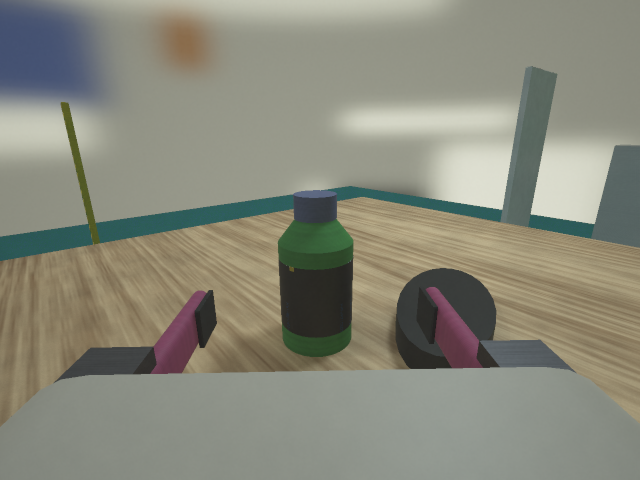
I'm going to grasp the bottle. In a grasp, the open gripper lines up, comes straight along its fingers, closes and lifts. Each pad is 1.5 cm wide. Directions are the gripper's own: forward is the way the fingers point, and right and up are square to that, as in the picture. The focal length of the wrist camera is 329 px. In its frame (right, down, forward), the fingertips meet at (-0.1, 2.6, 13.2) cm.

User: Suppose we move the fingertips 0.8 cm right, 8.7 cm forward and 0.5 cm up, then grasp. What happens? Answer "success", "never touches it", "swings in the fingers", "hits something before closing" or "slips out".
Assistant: success
